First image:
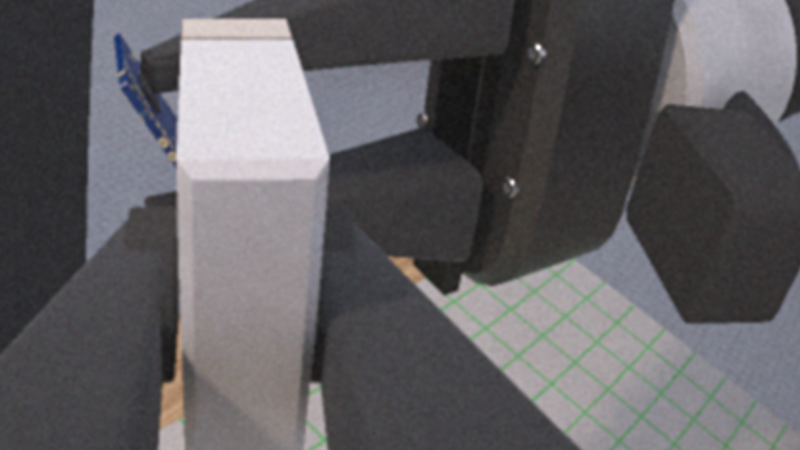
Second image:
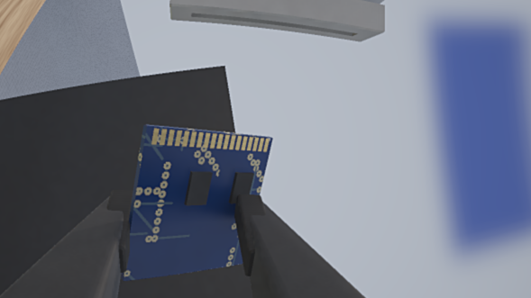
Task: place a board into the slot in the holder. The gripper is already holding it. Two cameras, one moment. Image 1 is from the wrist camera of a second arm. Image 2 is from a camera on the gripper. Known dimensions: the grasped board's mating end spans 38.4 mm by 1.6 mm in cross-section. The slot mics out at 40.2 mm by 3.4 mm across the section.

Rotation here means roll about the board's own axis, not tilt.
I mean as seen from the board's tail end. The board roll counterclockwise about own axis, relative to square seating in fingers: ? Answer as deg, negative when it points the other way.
-31
